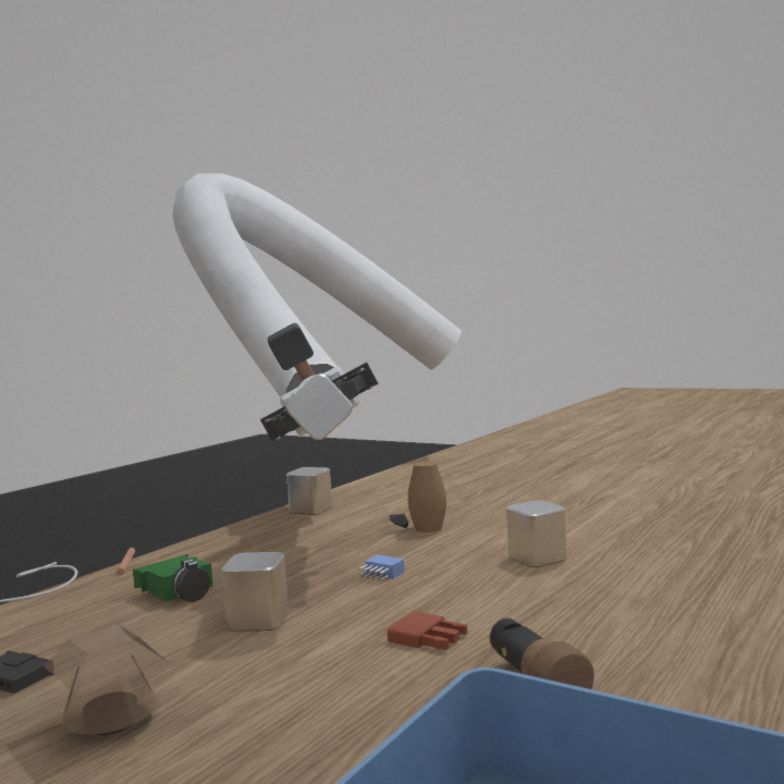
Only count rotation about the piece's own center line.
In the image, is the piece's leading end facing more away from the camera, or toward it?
toward
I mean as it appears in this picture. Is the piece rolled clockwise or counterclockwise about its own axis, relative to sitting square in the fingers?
counterclockwise
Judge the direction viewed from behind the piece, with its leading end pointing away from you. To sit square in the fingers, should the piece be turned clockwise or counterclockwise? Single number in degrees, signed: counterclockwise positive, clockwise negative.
+14
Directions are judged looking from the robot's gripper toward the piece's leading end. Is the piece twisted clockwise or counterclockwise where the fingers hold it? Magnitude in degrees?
clockwise, 14 degrees
